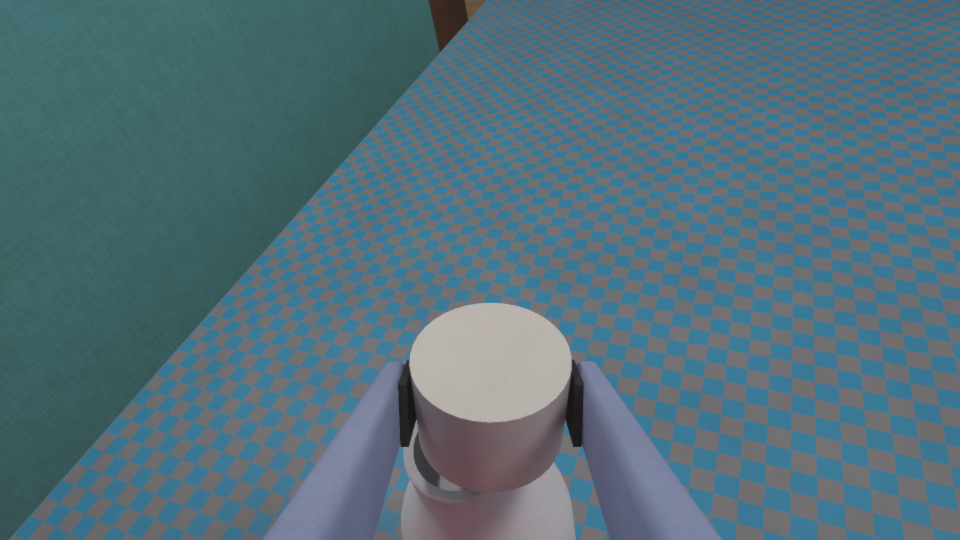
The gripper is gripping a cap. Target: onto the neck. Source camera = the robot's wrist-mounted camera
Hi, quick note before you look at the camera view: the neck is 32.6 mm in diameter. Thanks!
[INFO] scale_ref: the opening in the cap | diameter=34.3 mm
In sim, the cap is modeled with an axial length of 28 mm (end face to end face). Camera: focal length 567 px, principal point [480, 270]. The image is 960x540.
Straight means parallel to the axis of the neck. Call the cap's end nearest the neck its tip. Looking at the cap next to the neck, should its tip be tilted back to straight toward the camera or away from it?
Its tip should be tilted back away from the camera.

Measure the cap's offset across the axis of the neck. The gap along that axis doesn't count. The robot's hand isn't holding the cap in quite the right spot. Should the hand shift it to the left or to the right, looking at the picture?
It should shift it to the left.

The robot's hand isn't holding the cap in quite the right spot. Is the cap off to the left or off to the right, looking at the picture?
It's off to the right.

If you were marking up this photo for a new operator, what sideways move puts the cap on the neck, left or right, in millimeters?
Left, 9 mm

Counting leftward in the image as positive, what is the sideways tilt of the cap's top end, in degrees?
-10°

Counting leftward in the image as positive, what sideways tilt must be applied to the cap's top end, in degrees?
10°

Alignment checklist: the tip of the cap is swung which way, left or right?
left
